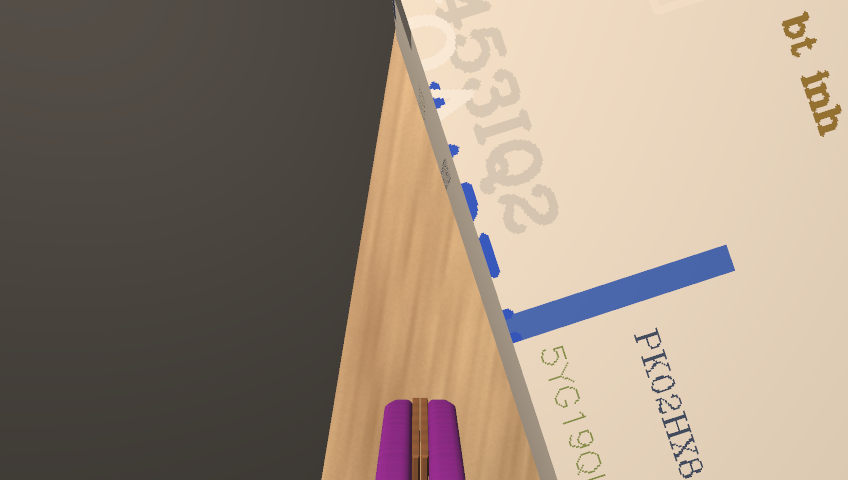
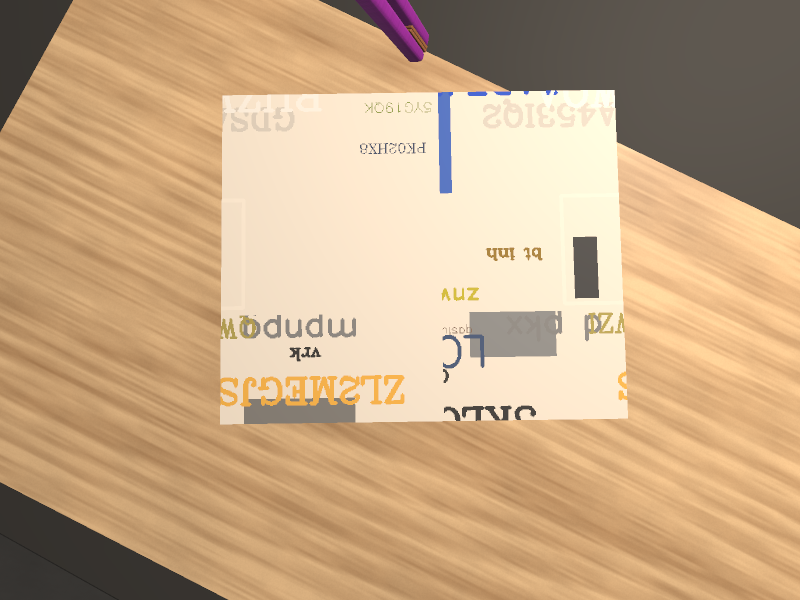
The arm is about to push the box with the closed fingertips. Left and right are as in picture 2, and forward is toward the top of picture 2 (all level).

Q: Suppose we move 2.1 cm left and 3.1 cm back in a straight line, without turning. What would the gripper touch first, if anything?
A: The box
